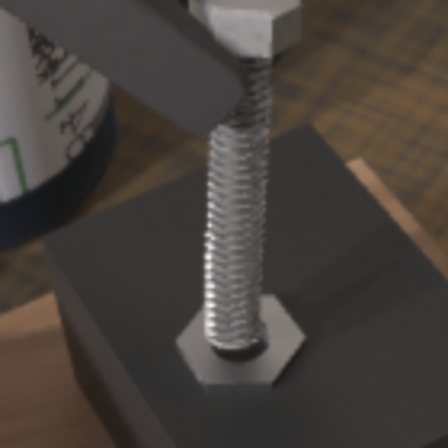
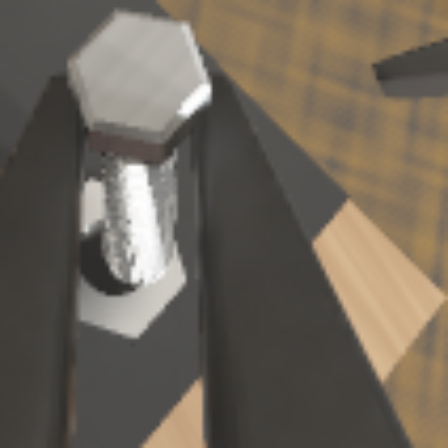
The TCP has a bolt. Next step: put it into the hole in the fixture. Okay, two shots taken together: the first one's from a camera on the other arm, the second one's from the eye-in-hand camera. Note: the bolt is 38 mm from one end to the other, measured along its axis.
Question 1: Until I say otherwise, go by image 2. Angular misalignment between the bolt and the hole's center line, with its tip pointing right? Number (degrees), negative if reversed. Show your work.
Tip at (138, 252)
30 mm back along its center line: (139, 116)
If it were straight, that would be at (264, 122)
The difference has a component of 119.4 px left
At about 12.53 px/mm, that's 119.4 / 12.53 = 9.5 mm
Its tail end leans asin(9.5 / 30) = 18° that way, so its tip points right
So: 18
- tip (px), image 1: (231, 335)
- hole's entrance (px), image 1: (240, 339)
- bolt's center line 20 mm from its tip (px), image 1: (238, 165)
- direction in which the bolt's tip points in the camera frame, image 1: [-0.11, 0.87, 0.49]
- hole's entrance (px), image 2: (112, 257)
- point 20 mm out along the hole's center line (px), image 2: (189, 175)
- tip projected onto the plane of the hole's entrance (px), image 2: (130, 261)
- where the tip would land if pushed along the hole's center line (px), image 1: (233, 349)
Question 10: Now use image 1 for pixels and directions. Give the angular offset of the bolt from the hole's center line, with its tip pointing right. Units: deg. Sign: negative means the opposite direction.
-8
